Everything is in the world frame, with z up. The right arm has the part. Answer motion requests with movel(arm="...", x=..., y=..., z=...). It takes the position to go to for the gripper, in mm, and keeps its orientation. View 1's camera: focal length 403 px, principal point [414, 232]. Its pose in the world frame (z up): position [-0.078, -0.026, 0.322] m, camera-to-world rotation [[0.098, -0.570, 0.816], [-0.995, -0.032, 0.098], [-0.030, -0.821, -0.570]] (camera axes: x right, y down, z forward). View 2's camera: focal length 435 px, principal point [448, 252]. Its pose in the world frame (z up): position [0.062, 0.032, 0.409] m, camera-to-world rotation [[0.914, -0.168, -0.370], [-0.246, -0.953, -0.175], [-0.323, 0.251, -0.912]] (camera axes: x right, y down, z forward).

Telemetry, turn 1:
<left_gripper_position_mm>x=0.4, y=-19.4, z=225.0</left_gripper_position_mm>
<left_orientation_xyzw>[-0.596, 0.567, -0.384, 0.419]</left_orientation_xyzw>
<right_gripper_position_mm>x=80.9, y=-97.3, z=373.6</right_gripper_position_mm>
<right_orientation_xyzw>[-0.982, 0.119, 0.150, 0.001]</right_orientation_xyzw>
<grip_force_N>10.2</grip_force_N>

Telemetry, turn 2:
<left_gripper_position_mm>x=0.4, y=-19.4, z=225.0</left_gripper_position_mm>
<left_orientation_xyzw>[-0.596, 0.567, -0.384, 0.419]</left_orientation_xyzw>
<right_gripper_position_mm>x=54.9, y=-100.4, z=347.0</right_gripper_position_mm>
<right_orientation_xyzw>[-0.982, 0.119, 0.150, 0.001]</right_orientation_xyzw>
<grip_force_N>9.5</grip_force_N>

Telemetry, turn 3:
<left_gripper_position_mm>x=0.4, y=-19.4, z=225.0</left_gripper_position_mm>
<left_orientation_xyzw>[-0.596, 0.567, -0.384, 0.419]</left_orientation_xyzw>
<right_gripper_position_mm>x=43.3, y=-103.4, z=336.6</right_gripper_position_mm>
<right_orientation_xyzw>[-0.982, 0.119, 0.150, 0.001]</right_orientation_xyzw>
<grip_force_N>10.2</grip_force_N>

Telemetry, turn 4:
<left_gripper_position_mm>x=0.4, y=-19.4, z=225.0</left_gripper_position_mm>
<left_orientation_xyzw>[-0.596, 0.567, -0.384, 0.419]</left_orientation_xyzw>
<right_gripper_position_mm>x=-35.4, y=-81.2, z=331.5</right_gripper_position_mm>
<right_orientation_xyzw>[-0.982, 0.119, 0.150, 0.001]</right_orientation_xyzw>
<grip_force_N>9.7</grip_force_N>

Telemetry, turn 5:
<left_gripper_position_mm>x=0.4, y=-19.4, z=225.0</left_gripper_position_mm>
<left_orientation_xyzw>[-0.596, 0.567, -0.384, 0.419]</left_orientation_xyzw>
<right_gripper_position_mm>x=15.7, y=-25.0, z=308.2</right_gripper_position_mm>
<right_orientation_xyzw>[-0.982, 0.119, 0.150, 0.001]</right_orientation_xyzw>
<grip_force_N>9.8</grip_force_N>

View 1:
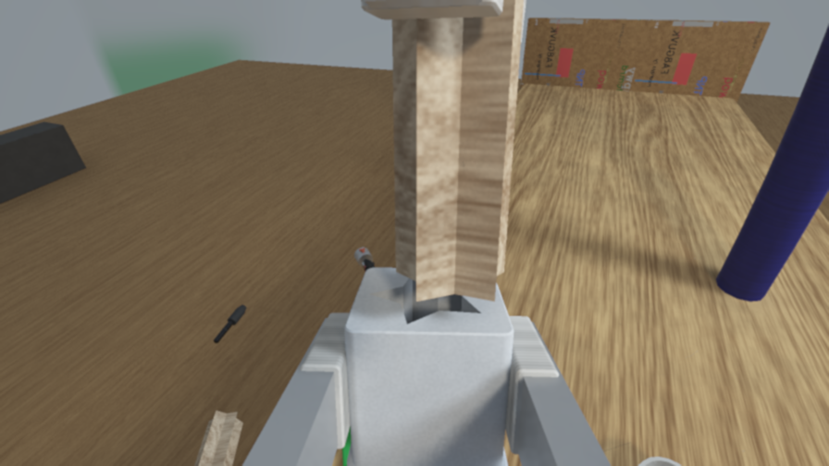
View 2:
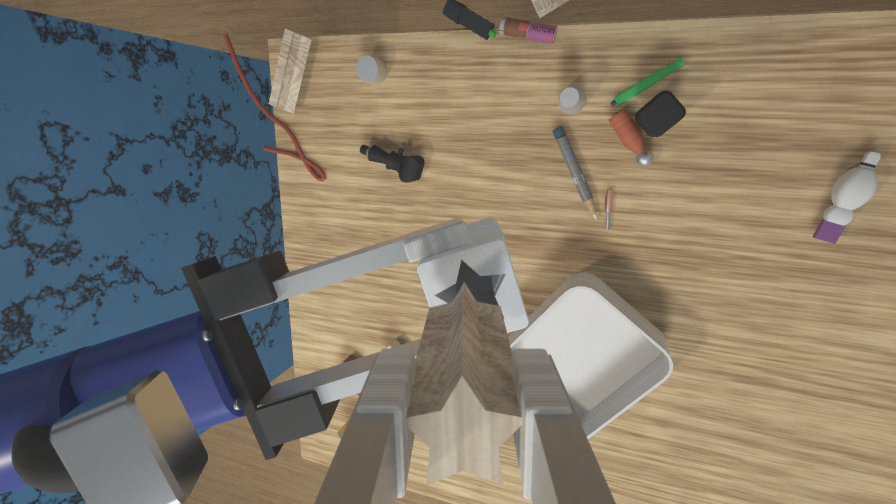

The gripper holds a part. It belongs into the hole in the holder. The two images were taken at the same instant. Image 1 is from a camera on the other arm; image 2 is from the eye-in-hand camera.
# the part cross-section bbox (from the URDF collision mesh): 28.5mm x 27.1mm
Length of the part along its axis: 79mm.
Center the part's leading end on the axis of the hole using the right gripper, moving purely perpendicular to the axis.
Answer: movel(arm="right", x=20.4, y=-19.0, z=306.8)

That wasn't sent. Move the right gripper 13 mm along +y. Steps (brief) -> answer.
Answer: Now at x=15.7, y=-25.0, z=308.2
Move by x=0.0, y=13.0, z=0.0
x: 15.7 + 0.0 = 15.7
y: -25.0 + 13.0 = -12.0
z: 308.2 + 0.0 = 308.2
Answer: movel(arm="right", x=15.7, y=-12.0, z=308.2)
